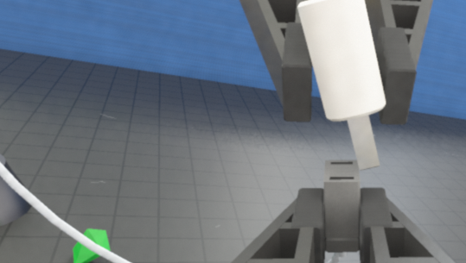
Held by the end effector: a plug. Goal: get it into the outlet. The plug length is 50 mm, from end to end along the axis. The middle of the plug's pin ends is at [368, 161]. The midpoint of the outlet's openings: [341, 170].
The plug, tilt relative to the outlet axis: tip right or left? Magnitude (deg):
Right, 14 deg
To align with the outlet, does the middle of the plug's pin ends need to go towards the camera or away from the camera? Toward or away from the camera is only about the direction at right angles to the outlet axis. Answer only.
Towards
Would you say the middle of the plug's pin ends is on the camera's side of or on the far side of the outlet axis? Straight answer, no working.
Far side
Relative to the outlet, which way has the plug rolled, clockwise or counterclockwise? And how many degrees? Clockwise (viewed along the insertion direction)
Counterclockwise, 2 deg
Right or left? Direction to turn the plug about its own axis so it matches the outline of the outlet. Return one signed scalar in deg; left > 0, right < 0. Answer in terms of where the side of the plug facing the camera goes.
2
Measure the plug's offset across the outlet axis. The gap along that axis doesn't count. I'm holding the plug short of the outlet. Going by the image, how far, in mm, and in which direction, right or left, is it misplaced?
8.1 mm, right
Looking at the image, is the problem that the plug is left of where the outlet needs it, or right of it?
It's right of it.
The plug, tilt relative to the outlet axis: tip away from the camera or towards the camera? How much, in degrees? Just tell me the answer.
Towards, 1 deg
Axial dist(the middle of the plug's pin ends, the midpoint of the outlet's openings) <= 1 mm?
Yes
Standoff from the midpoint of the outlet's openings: 1.0 mm
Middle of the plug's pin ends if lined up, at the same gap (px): [341, 167]
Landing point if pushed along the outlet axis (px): [368, 164]
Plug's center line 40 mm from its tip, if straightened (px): [370, 27]
